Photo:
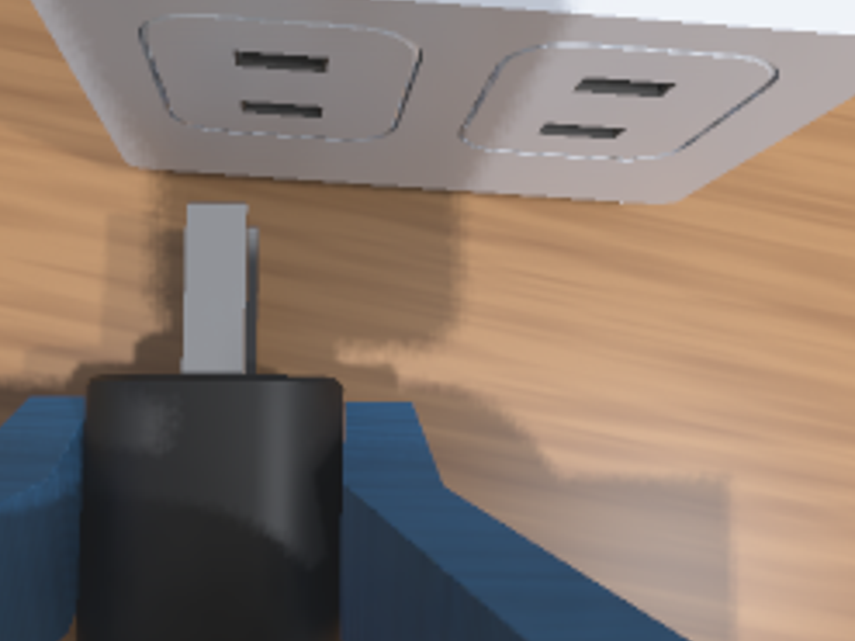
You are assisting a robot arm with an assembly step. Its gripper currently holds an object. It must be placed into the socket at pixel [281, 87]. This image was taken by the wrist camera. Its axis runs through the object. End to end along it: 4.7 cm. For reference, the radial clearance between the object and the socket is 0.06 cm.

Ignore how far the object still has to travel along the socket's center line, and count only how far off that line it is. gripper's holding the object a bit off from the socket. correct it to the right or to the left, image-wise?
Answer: to the right
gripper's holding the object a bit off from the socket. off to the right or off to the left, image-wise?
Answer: to the left
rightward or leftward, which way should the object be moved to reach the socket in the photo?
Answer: rightward
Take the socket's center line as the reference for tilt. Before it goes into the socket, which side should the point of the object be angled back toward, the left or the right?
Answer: It should be angled back toward the right.
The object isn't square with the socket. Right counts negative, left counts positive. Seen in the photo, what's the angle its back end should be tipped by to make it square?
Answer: 3°
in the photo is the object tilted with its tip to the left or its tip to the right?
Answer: left
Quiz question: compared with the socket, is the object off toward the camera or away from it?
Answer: Away from it
